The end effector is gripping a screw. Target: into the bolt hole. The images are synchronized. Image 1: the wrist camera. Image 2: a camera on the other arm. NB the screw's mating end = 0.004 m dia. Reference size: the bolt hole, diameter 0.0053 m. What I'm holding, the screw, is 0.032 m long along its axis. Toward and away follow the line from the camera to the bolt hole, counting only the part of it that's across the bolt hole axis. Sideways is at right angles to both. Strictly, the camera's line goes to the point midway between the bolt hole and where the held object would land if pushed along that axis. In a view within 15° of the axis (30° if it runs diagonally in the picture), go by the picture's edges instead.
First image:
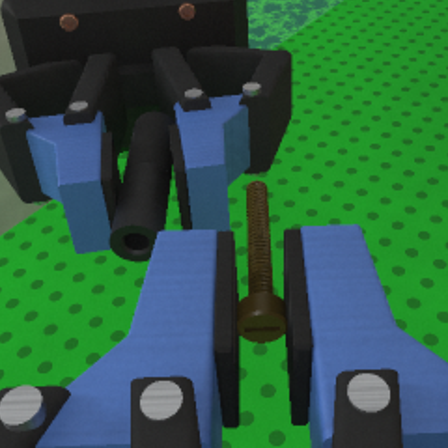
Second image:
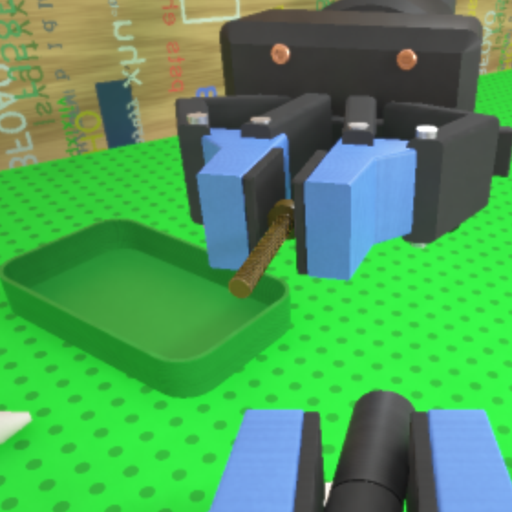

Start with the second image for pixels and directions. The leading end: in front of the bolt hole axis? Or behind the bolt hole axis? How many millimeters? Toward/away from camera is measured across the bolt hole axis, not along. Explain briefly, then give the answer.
The second image: leading end at (239, 289), bolt hole at (384, 415)
The first image: leading end at (256, 187), bolt hole at (136, 244)
Let g be the gap along the axis, d the offset away from the second image's camera, and s the offset to the right in the second image
s ≈ -31.1 mm
In the second image it looks 15.3 mm out along the axis: 0.65 g - 0.74 d - 0.17 s = 15.3
In the first image it looks -13.5 mm out along the axis: 0.73 g + 0.55 d + 0.4 s = -13.5
Solving: g = 5.3 mm, d = -8.9 mm
Answer: 8.9 mm in front
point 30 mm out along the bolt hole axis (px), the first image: (114, 369)
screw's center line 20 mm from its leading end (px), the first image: (260, 268)
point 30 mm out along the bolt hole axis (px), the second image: (404, 325)
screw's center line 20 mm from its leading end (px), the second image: (273, 239)
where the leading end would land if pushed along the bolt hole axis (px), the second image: (228, 304)
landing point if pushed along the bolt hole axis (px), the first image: (256, 170)
